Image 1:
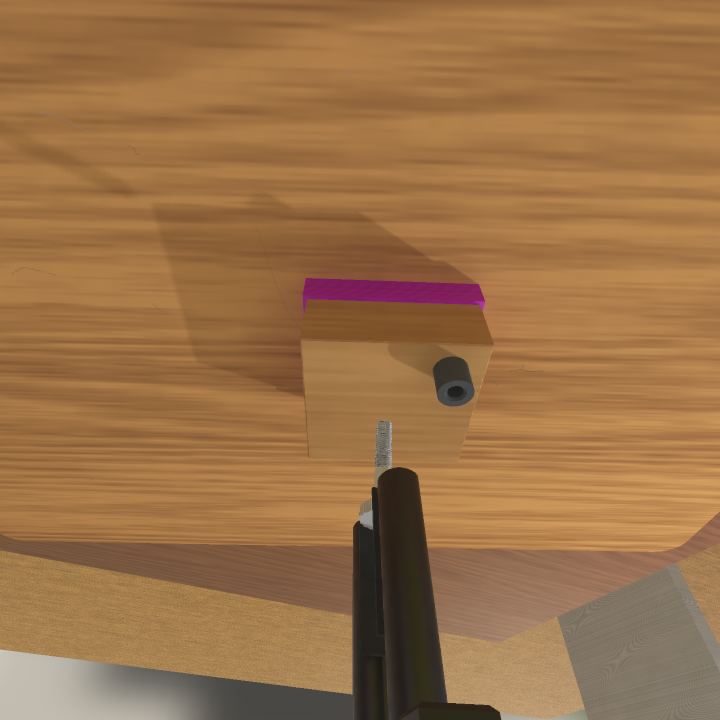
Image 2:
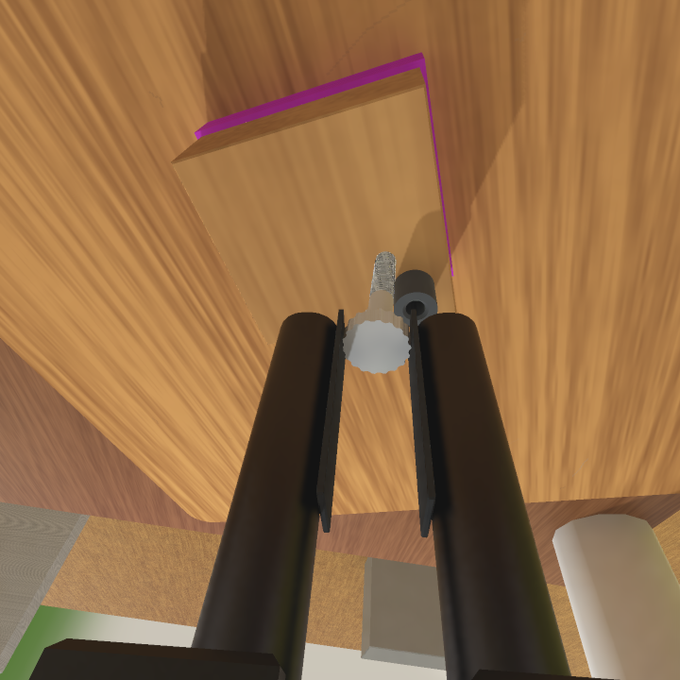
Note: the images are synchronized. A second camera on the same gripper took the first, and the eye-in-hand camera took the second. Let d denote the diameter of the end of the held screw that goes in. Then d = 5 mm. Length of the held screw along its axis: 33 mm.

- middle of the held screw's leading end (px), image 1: (384, 424)
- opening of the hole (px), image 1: (455, 393)
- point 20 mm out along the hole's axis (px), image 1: (466, 441)
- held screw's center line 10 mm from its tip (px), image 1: (383, 450)
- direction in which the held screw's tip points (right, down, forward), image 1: [0.06, -0.69, 0.73]
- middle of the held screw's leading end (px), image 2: (385, 260)
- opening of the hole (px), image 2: (415, 310)
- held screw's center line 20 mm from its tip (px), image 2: (380, 307)
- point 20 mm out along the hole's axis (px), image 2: (419, 357)
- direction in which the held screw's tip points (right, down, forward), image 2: [0.14, -0.62, 0.78]
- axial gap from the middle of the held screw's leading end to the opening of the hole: 11.2 mm
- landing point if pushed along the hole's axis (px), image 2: (385, 238)
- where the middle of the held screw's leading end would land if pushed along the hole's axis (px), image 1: (383, 398)

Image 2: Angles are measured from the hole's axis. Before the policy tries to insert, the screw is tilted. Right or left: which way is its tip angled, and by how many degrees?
Right, 2.5 degrees

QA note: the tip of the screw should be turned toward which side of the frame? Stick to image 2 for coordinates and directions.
Left

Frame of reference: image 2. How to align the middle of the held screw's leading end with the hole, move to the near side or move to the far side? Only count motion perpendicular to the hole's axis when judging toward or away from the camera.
far side

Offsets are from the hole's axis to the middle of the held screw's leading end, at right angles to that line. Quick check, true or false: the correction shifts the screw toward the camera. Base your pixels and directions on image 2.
False

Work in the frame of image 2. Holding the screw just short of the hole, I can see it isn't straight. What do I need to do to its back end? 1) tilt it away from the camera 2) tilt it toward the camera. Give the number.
1

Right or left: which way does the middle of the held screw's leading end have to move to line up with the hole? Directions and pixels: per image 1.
right

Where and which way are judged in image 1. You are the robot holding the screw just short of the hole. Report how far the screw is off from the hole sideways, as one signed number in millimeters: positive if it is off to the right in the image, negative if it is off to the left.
-24.4 mm
